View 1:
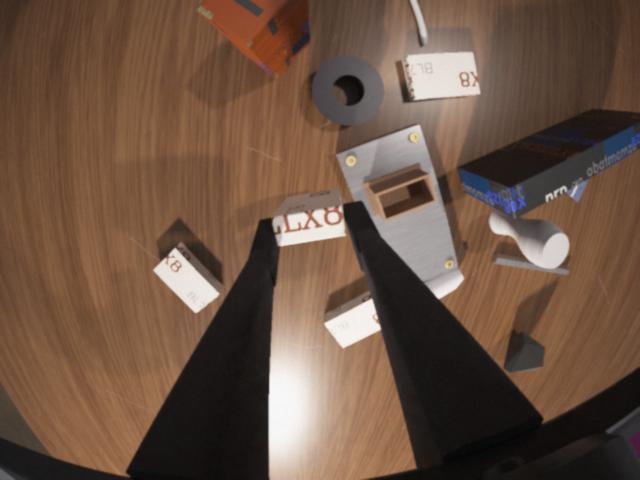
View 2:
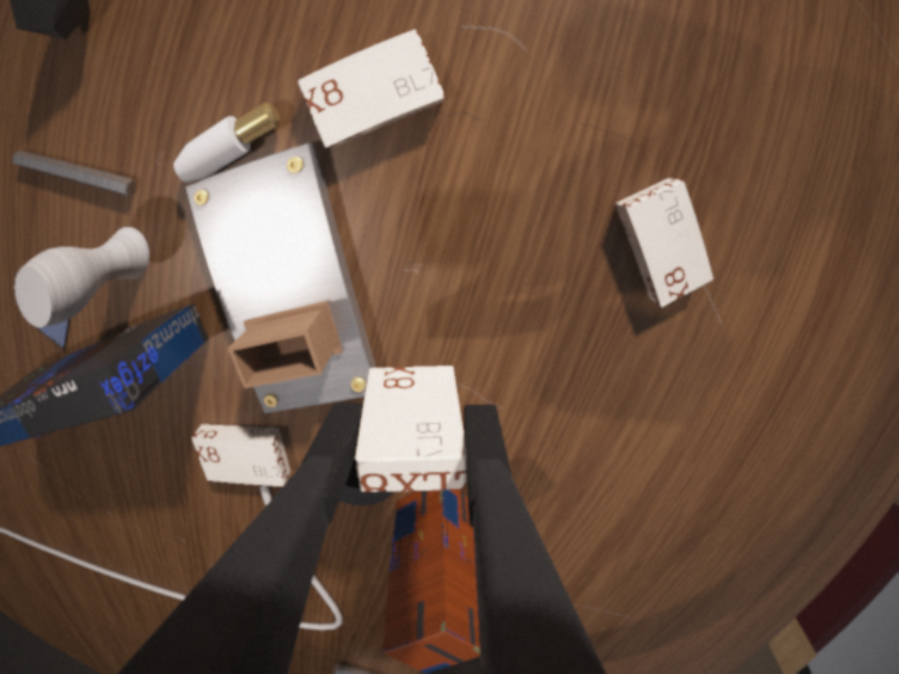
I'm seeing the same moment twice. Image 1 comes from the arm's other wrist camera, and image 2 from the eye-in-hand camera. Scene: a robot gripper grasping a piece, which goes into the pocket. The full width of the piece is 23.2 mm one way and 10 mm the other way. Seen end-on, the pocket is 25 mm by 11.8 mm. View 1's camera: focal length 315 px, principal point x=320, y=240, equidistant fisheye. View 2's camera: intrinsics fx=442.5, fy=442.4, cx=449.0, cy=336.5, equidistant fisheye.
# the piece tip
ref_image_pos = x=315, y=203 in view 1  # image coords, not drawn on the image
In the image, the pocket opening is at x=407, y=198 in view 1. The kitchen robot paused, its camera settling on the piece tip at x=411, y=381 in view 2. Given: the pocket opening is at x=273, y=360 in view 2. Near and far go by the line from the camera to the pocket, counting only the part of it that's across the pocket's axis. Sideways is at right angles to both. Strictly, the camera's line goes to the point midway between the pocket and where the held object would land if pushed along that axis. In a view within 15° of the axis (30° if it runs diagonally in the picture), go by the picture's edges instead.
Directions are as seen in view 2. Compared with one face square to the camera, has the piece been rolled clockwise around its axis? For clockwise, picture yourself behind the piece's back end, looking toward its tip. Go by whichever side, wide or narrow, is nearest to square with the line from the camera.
no
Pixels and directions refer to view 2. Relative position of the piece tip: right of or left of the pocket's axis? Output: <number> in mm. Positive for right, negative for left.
+39.8
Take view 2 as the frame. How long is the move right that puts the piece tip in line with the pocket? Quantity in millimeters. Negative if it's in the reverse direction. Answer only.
-39.8
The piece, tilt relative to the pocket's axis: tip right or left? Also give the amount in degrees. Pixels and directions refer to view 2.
4° left
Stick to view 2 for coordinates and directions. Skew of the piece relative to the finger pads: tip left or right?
left
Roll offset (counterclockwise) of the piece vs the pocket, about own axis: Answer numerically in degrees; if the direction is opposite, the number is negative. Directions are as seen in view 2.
-12
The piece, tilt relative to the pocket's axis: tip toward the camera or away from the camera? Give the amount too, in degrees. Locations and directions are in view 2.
2° toward
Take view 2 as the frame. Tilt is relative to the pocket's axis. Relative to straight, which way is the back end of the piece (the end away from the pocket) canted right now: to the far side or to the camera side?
Far side
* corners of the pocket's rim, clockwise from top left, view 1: x=378, y=195, x=427, y=177, x=434, y=200, x=386, y=218
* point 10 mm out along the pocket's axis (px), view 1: x=413, y=203
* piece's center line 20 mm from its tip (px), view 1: x=312, y=213
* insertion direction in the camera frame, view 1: [-0.02, -0.36, 0.93]
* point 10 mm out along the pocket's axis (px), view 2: x=262, y=376
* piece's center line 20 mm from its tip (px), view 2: x=411, y=424
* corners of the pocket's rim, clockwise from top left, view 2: x=232, y=350, x=304, y=334, x=316, y=371, x=246, y=384
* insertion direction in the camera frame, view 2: [-0.02, -0.39, 0.92]
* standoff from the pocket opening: 2.6 mm
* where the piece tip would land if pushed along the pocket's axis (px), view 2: x=412, y=377
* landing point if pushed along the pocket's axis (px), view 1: x=315, y=202
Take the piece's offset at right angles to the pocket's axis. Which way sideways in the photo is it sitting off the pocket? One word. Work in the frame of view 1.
left
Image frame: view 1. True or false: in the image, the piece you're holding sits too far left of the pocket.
True
